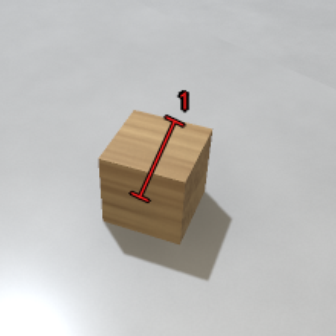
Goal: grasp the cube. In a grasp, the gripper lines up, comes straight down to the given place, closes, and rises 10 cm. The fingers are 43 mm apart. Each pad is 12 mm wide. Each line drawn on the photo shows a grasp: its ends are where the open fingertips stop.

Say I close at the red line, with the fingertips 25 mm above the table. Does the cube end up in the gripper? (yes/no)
yes
